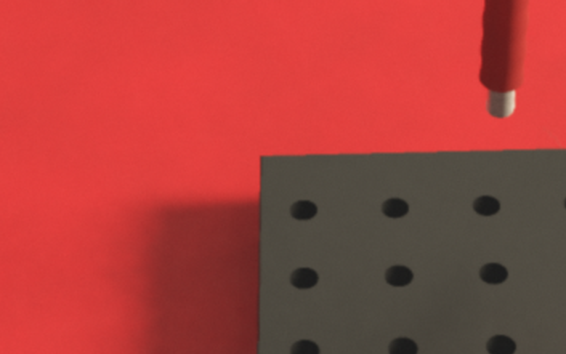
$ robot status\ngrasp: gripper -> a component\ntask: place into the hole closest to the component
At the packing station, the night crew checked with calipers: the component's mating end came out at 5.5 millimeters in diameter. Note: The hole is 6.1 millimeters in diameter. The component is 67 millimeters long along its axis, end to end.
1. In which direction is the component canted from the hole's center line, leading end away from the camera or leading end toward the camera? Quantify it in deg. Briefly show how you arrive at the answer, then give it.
Leading end at (499, 109)
20 mm back along its center line: (504, 34)
If it were straight, that would be at (504, 34)
The difference has a component of 0.0 px toward the camera
At about 3.41 px/mm, that's 0.0 / 3.41 = 0.0 mm
Its upper end leans asin(0.0 / 20) = 0° that way
Final answer: 0°
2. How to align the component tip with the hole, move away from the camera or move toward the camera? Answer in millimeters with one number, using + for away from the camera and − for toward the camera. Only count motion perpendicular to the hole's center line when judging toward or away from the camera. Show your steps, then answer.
Leading end at (499, 109), hole at (486, 205)
Gap along the axis ≈ 28.2 mm
Pushed straight in, it lands at (493, 205)
Its miss has a component of 0.7 px away from the camera
Scale that way ≈ 3.42 px/mm
Offset = 0.7 / 3.42 = 0.2 mm
Final answer: -0.2
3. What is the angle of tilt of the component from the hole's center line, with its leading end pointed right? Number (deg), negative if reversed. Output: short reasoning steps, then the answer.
Leading end at (499, 109)
20 mm back along its center line: (504, 34)
If it were straight, that would be at (504, 34)
The difference has a component of 0.0 px right
At about 5.19 px/mm, that's 0.0 / 5.19 = 0.0 mm
Its upper end leans asin(0.0 / 20) = 0° that way
Final answer: 0
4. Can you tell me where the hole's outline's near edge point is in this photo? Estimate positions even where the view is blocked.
(485, 216)
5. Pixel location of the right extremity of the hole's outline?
(500, 206)
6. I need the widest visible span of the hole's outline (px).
29
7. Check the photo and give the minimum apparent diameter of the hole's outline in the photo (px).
21
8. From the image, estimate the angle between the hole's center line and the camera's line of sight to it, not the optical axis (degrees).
43
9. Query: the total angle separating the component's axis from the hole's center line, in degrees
0
